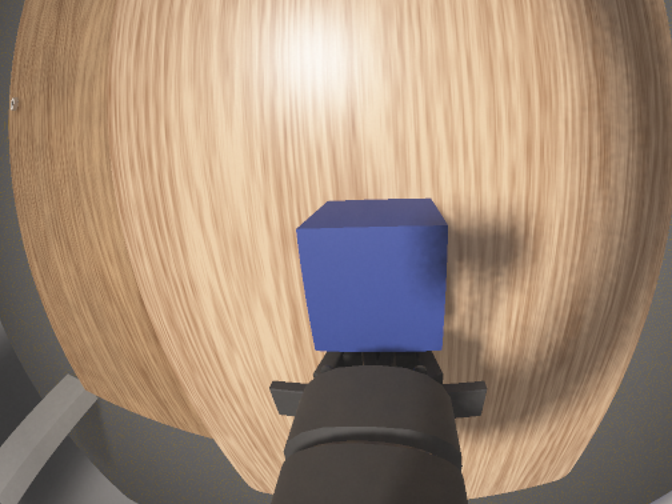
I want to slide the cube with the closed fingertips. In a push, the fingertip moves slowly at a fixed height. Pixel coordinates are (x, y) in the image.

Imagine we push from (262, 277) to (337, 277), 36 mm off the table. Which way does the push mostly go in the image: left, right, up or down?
right

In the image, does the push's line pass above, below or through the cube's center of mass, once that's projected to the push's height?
Through it

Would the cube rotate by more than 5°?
No.
